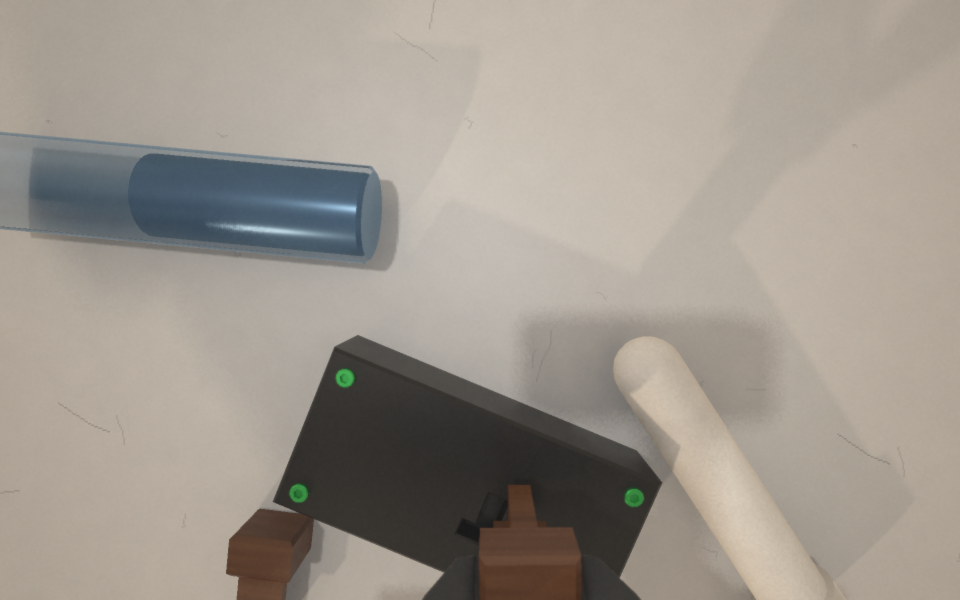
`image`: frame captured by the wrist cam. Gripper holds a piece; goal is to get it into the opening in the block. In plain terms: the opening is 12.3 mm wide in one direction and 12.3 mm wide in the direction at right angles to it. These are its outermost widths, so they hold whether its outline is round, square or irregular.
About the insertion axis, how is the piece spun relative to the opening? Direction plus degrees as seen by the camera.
CCW 24°
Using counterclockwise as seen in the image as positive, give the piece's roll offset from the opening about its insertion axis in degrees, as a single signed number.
24
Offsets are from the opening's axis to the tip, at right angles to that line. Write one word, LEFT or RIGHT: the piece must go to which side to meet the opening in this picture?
LEFT
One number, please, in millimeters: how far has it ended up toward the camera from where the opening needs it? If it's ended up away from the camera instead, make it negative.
+6 mm
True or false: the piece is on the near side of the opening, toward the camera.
True
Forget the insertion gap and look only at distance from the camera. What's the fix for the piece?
Move it away from the camera.
